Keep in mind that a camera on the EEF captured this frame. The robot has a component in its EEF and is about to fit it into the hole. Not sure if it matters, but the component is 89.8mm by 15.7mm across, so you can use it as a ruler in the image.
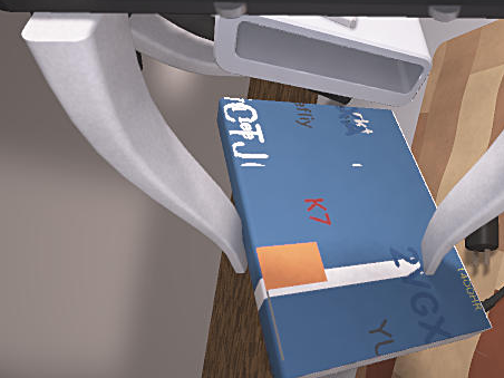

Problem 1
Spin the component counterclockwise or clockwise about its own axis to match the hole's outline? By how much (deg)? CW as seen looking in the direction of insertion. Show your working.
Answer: Across its leading end, its midline runs from (217, 110) to (386, 120)
Matched to the hole, that would run from (217, 112) to (387, 119)
So it's rolled about 1° clockwise
Final answer: counterclockwise, 1°
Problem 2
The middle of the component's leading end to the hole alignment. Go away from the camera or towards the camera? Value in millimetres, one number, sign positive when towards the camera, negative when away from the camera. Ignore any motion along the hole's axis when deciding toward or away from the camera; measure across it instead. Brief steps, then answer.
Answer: Leading end at (310, 116), hole at (334, 62)
Gap along the axis ≈ 18.5 mm
Pushed straight in, it lands at (308, 89)
Its miss has a component of 23.4 px away from the camera
Scale that way ≈ 1.69 px/mm
Offset = 23.4 / 1.69 = 13.8 mm
Final answer: 13.8
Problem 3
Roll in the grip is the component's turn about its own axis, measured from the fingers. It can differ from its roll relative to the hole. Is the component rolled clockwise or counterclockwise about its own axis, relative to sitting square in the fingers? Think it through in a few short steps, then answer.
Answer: Across its leading end, its midline runs from (217, 110) to (386, 120)
Square in the fingers, that would run from (220, 135) to (395, 97)
So it's rolled about 20° clockwise
Final answer: clockwise
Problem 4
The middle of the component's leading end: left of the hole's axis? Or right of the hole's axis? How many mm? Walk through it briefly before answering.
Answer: Leading end at (310, 116), hole at (334, 62)
Gap along the axis ≈ 18.5 mm
Pushed straight in, it lands at (308, 89)
Its miss has a component of 29.2 px left
Scale that way ≈ 1.99 px/mm
Offset = 29.2 / 1.99 = 14.7 mm
Final answer: left, 14.7 mm
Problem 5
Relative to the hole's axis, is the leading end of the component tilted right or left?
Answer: left
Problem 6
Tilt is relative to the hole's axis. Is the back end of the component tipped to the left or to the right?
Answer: right
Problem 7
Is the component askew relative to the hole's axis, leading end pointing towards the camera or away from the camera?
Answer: towards
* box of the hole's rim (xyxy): [234, 20, 426, 95]
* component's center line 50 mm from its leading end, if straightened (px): (319, 200)
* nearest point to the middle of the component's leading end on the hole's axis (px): (338, 89)
